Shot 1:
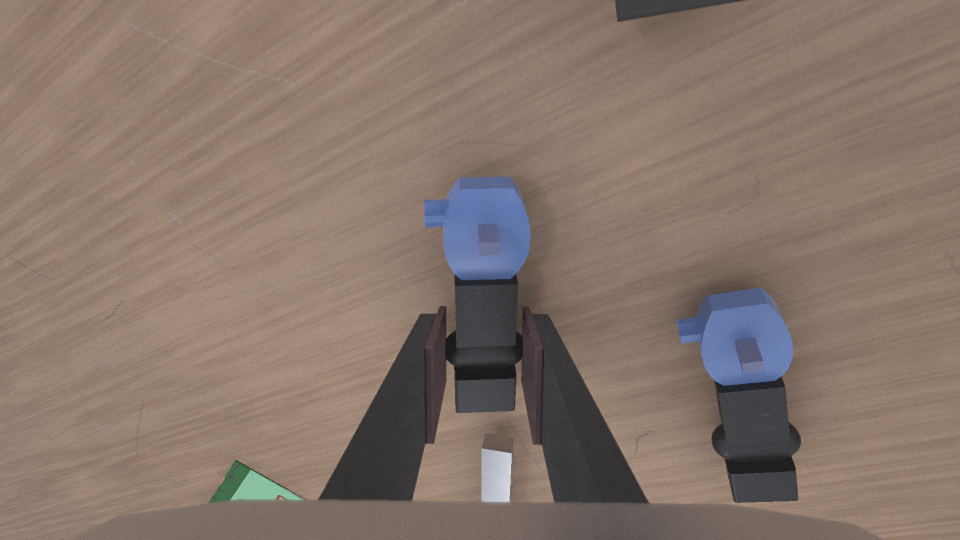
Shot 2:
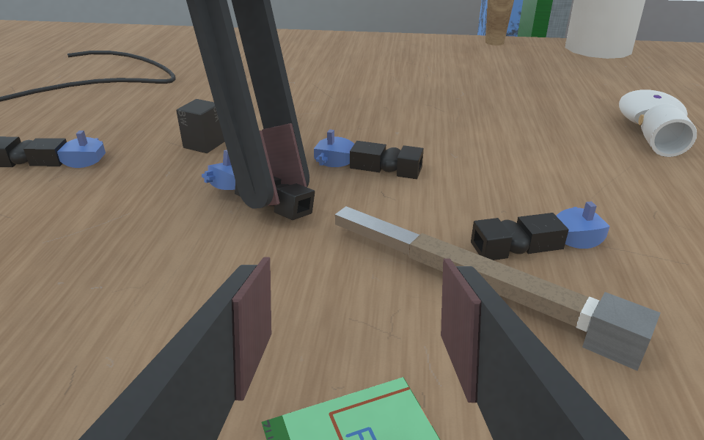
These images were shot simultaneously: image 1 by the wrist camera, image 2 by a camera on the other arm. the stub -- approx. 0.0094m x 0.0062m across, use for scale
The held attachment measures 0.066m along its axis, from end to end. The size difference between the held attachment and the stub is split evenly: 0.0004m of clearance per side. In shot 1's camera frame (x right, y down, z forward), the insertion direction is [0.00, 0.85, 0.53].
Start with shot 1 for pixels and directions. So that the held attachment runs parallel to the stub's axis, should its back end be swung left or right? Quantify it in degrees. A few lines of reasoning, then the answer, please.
Leading end at (484, 395)
50 mm back along its center line: (485, 245)
If it were straight, that would be at (485, 245)
The difference has a component of 0.2 px right
At about 4.12 px/mm, that's 0.2 / 4.12 = 0.0 mm
Its back end leans asin(0.0 / 50) = 0° that way
Answer: 0°
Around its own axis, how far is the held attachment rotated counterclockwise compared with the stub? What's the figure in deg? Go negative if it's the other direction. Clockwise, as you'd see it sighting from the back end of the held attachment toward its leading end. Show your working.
Across its leading end, its midline runs from (455, 396) to (512, 394)
Matched to the stub, that would run from (455, 391) to (512, 399)
So it's rolled about 15° counterclockwise
Answer: 15
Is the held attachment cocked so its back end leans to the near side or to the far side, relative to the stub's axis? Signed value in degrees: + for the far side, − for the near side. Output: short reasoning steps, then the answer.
Leading end at (484, 395)
50 mm back along its center line: (485, 245)
If it were straight, that would be at (485, 245)
The difference has a component of 0.0 px to the near side
At about 2.02 px/mm, that's 0.0 / 2.02 = 0.0 mm
Its back end leans asin(0.0 / 50) = 0° that way
Answer: 0
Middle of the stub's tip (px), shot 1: (498, 443)
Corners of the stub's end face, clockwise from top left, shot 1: (485, 433), (514, 437), (511, 453), (481, 448)
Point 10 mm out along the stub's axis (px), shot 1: (498, 420)
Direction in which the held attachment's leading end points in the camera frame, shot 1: [0.00, 0.85, 0.53]
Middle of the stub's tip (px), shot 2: (340, 215)
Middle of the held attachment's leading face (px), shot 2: (304, 205)
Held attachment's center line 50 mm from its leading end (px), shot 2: (235, 177)
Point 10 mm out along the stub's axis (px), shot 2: (325, 209)
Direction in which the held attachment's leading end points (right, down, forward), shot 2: [0.81, 0.32, -0.48]
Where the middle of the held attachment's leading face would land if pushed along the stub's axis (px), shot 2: (335, 217)
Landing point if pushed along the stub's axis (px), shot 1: (483, 442)
